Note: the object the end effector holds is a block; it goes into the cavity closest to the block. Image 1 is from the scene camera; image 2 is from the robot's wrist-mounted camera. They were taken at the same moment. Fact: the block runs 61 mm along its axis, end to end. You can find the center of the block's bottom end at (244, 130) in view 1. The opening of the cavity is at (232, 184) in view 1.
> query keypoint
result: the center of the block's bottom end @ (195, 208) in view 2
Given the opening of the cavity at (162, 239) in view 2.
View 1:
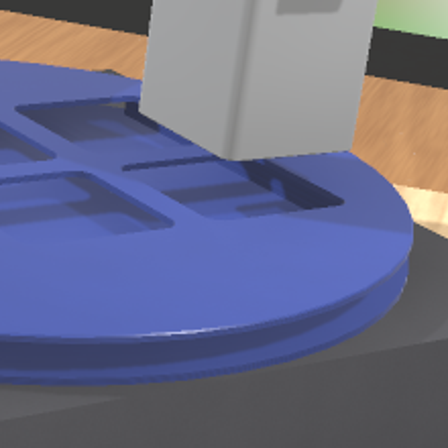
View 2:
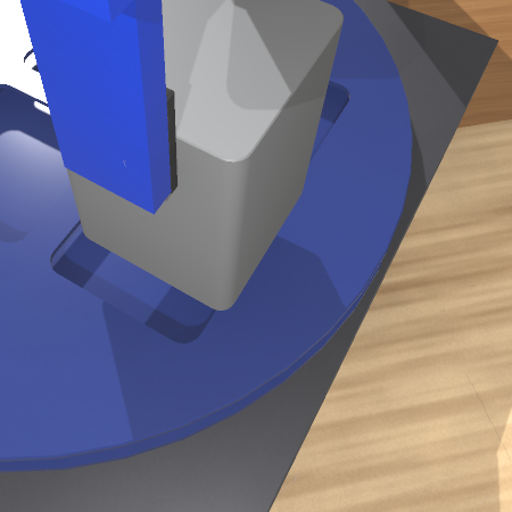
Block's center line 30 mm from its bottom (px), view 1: (261, 21)
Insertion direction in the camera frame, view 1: [-0.11, 0.89, 0.44]
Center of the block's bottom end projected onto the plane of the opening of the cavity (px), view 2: (195, 233)

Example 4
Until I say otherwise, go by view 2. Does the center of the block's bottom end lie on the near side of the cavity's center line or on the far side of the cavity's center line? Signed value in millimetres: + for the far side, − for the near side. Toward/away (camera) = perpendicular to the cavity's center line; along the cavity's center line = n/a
1

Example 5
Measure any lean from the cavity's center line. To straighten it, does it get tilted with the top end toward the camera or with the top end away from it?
Top away

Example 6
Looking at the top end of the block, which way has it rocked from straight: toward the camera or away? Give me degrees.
Toward the camera, 2°
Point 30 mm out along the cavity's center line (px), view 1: (245, 76)

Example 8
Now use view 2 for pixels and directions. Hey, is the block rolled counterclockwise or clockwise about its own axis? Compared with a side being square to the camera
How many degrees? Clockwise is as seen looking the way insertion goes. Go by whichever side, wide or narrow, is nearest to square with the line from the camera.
Clockwise, 31°
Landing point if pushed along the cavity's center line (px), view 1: (239, 175)
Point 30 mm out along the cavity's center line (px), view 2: (156, 174)
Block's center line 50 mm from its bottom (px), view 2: (195, 76)
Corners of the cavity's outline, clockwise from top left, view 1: (113, 165), (249, 151), (353, 203), (213, 222)

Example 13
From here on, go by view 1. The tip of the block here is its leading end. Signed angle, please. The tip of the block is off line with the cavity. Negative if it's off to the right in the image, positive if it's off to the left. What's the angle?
2°

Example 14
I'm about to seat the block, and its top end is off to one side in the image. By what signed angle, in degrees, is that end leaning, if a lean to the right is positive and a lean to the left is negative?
2°
